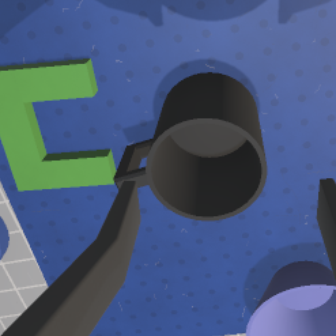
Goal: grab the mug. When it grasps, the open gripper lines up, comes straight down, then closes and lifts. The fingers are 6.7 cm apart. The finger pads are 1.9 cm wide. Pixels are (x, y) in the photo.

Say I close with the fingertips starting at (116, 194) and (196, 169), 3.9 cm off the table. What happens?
It's held firmly, and lifts cleanly.
